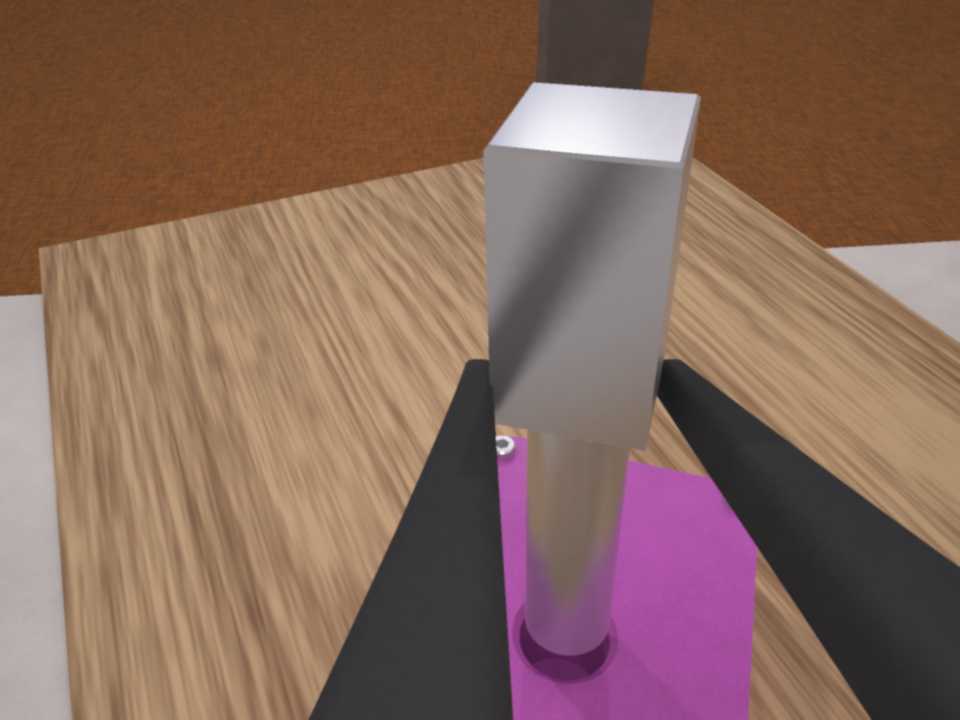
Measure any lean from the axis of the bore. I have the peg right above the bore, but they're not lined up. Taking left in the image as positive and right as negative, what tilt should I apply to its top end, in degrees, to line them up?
-2°

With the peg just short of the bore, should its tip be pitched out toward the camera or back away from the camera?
Back away from the camera
